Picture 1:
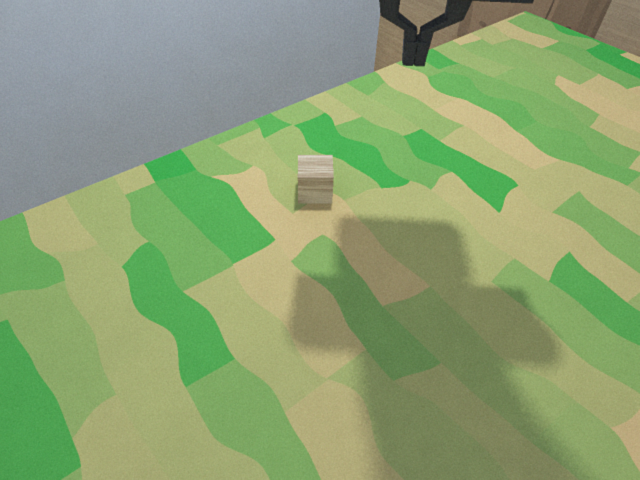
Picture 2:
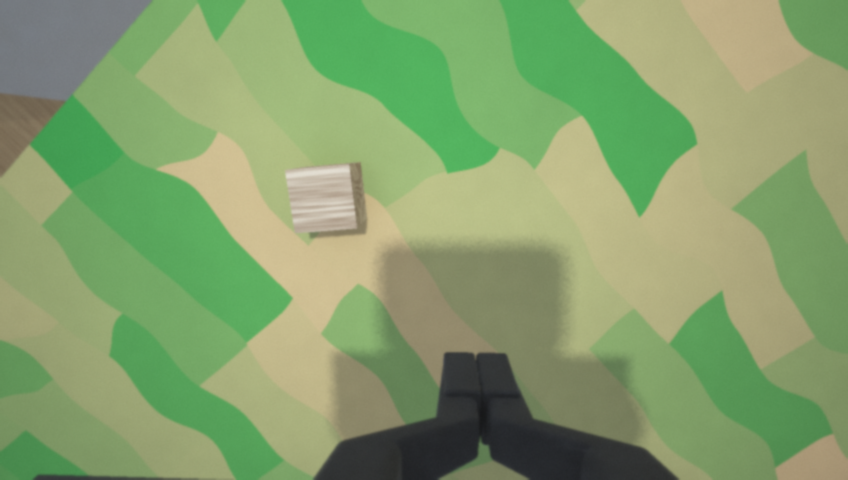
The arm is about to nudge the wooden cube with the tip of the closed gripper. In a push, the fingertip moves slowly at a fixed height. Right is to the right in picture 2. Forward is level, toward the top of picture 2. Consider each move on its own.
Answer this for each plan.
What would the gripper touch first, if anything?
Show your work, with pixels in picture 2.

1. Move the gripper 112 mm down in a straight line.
Path of the gripper's tip: (474, 375) to (456, 261)
Height above the table: 162 mm to 50 mm
Nothing is in the way.
Answer: Nothing

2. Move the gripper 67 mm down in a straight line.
Path of the gripper's tip: (474, 375) to (461, 290)
Height above the table: 162 mm to 95 mm
Nothing is in the way.
Answer: Nothing
